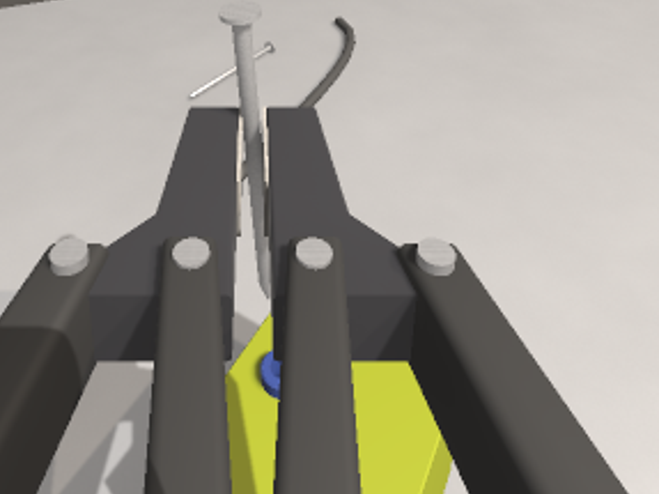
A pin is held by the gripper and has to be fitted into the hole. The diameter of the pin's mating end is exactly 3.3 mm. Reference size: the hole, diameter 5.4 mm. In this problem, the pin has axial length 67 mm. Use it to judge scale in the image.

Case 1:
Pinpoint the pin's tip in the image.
(268, 299)
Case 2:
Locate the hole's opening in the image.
(282, 367)
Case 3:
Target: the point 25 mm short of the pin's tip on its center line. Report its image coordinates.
(259, 205)
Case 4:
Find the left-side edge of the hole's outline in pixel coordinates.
(270, 367)
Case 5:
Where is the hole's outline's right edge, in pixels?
(294, 367)
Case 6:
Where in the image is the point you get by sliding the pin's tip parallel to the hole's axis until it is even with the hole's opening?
(270, 379)
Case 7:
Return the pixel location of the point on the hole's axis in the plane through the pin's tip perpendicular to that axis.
(280, 287)
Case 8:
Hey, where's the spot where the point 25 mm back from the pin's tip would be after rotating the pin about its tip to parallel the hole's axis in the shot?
(266, 201)
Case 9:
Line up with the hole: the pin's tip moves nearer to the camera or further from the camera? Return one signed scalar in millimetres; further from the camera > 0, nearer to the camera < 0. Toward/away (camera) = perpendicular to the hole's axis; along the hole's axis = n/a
+2.9
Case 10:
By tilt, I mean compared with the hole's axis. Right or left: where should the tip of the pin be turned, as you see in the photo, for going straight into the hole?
left
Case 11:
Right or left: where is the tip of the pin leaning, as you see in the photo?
right
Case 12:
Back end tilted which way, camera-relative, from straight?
Toward the camera.
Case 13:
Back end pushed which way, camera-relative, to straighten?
Away from the camera.
